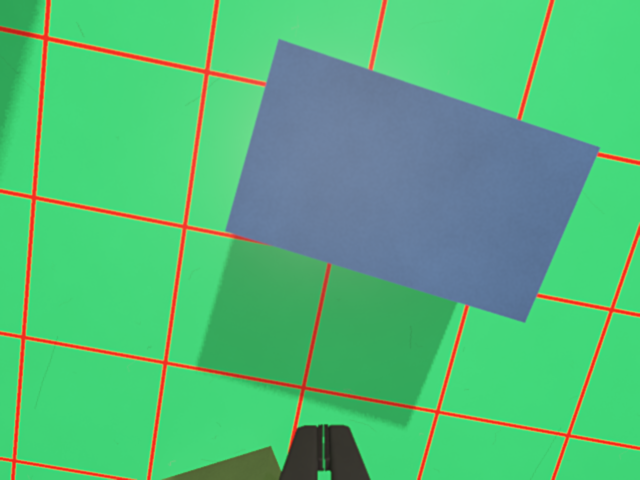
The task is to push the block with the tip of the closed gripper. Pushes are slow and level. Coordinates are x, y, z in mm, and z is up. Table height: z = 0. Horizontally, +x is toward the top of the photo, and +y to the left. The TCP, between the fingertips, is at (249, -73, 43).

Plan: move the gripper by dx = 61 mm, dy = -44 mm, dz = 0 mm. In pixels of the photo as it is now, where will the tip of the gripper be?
(468, 247)

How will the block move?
It slides, and turns counterclockwise by about 20° (seen from above).
